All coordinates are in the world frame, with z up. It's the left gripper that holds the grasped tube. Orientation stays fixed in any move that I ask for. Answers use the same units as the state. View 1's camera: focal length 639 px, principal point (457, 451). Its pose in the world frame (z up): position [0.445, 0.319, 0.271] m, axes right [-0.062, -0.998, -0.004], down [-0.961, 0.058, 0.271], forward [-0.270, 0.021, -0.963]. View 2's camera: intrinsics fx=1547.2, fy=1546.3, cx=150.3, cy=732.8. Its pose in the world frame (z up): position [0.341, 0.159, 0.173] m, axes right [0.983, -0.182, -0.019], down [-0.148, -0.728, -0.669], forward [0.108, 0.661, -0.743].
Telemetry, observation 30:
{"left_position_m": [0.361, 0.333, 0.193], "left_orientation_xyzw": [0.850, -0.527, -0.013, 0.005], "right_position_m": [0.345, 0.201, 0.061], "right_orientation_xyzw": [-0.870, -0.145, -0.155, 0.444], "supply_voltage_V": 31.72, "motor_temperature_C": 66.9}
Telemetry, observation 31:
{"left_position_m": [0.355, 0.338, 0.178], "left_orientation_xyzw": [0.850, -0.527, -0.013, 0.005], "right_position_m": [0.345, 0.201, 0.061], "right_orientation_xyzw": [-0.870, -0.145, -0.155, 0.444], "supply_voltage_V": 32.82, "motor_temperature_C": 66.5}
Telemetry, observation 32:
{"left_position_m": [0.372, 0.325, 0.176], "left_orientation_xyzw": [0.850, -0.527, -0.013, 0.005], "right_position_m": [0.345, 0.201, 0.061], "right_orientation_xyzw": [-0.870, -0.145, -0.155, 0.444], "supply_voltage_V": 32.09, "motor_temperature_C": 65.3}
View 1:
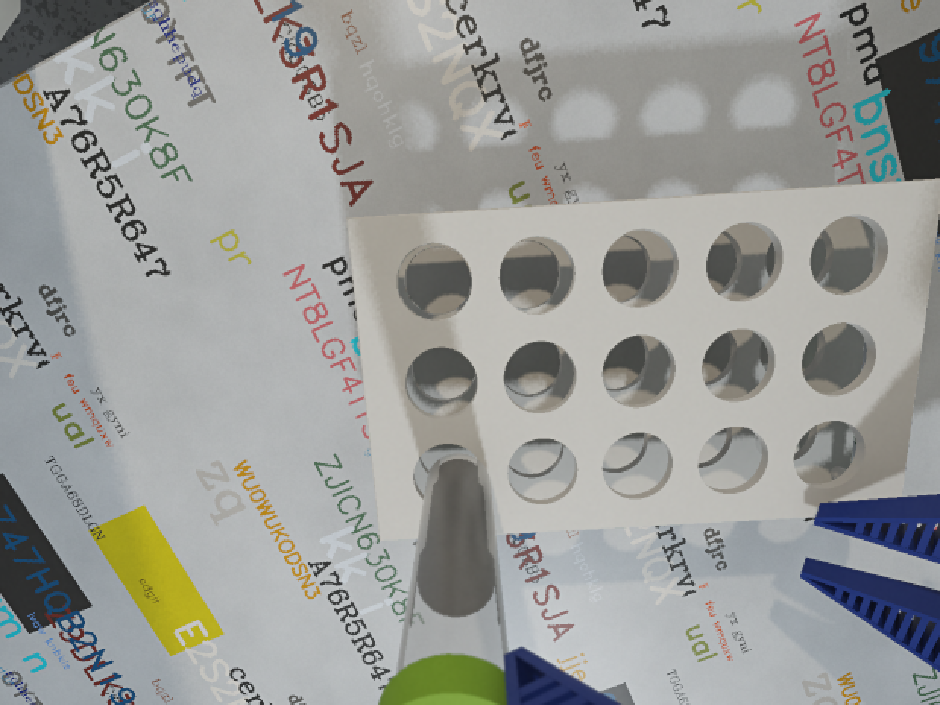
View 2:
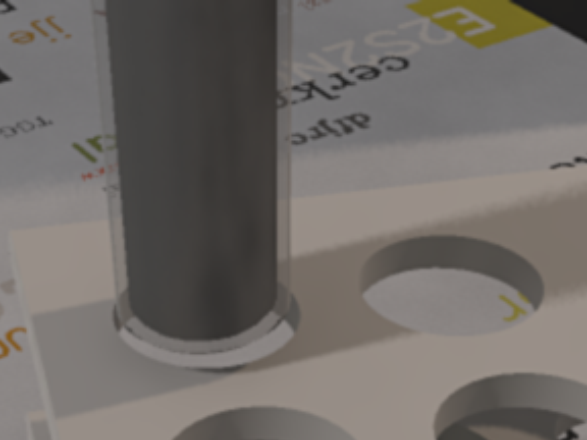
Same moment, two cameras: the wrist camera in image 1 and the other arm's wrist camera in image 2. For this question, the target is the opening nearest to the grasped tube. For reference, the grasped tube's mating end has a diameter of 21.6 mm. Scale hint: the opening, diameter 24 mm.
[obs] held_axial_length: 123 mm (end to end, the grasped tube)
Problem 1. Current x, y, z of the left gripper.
[0.372, 0.325, 0.176]
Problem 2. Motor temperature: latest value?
65.3 C
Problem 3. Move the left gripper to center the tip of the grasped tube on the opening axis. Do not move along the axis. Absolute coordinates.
[0.373, 0.328, 0.176]
